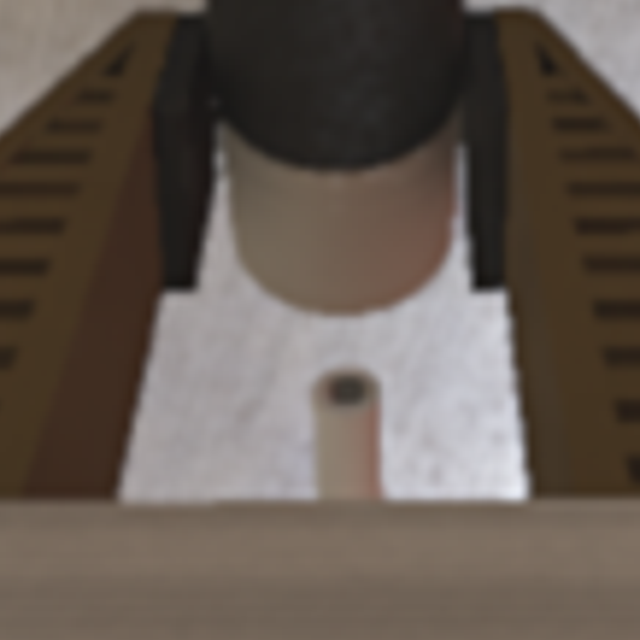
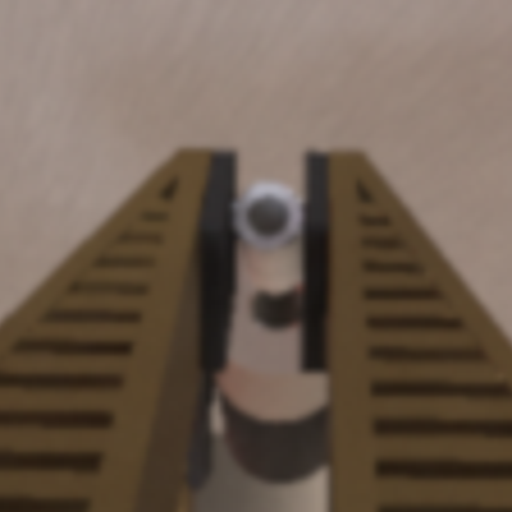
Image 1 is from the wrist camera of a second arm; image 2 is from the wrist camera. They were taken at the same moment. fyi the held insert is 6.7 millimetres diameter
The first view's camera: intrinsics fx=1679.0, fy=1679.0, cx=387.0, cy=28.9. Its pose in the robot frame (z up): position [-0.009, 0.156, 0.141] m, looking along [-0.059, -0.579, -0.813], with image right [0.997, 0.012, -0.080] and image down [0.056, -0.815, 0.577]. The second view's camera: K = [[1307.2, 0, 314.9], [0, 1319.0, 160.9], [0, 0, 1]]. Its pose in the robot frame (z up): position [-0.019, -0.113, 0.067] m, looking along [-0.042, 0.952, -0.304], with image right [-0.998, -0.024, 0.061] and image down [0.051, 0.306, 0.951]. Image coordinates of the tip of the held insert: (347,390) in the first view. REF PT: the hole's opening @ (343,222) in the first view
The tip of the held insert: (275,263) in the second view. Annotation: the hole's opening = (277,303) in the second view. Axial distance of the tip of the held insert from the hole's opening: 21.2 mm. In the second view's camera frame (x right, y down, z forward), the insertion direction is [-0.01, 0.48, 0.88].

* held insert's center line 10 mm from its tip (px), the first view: (348,466)
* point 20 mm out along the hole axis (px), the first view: (348,349)
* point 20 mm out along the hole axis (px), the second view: (275,238)
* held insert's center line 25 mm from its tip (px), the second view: (269,221)
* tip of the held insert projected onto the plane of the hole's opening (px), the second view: (277,330)
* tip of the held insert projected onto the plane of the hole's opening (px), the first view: (341,258)

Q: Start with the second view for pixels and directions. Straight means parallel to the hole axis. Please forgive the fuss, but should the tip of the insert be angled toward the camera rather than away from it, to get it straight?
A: Yes

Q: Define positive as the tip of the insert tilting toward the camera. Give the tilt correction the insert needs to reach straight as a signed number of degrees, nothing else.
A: 15.0

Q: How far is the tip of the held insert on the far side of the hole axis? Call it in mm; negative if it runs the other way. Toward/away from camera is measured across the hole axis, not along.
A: -3.8

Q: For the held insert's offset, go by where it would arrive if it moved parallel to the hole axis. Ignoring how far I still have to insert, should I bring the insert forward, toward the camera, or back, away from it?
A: I should bring it back.

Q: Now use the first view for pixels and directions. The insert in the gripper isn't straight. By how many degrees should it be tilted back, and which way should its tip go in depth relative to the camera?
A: 15.0°, tip toward the camera
